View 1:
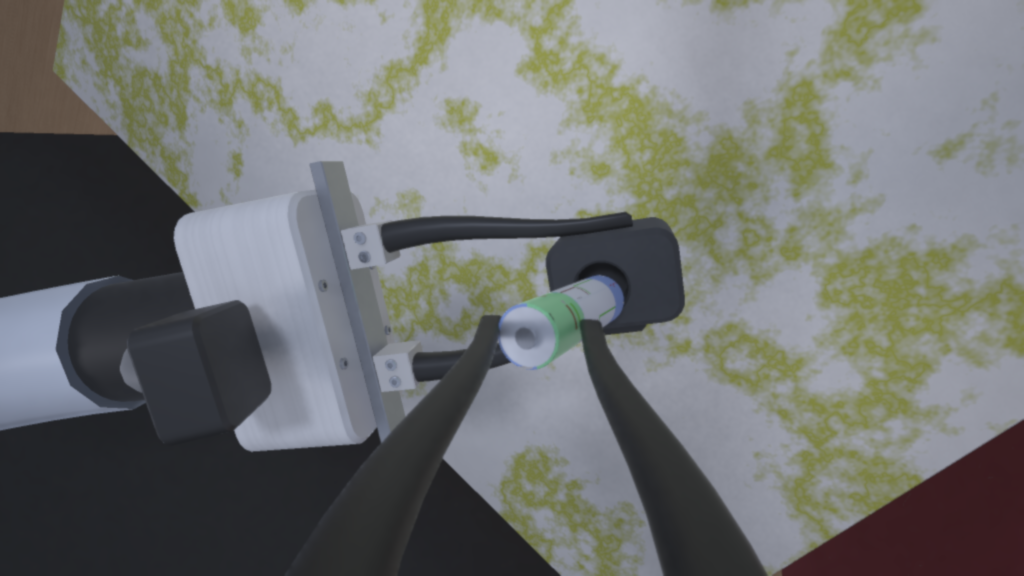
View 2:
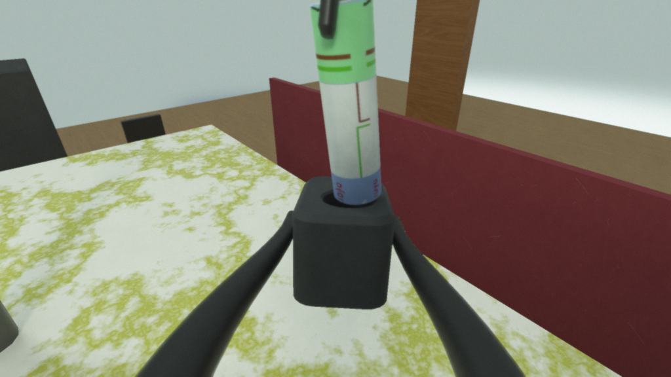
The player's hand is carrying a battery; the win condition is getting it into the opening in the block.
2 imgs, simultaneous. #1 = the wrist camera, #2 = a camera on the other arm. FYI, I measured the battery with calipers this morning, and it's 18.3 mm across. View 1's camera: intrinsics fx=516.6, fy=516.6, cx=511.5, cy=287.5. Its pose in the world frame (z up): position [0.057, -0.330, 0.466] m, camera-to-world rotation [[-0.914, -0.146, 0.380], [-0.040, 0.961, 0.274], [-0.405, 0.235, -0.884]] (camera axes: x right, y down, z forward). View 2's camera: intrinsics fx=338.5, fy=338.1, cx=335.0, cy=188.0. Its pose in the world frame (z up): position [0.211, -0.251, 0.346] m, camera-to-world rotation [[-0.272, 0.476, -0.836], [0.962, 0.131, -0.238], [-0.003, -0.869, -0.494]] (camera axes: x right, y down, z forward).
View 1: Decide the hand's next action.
Swing the battery's rear end 15° right and 3° to the far side, pivoting on its tip. Shift the battery 3.4 mm to the near side. Then push it straight in.

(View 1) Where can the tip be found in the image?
(600, 299)

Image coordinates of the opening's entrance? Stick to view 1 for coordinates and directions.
(601, 288)

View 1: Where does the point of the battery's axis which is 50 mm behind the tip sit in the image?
(548, 325)

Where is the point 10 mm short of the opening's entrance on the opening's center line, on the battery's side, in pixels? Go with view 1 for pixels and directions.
(599, 295)

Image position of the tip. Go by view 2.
(357, 192)

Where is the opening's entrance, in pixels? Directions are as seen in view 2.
(348, 197)

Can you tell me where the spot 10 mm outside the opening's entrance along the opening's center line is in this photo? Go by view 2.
(349, 173)

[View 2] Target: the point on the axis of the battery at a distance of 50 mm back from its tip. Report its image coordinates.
(345, 55)

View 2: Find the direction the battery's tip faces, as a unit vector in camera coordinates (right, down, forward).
[0.11, 0.85, 0.52]

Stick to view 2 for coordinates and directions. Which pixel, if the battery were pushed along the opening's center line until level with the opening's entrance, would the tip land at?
(357, 198)

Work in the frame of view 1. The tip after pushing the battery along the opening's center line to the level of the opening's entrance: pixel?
(600, 297)

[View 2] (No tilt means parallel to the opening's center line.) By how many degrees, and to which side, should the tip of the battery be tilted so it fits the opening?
7° to the left

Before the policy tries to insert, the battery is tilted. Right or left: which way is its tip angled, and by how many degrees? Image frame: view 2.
Right, 7 degrees

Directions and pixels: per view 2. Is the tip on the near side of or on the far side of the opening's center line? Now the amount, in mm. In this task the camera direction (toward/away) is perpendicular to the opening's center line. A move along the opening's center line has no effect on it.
near side, 0.7 mm

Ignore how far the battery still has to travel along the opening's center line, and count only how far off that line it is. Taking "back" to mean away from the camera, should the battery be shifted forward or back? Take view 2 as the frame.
back
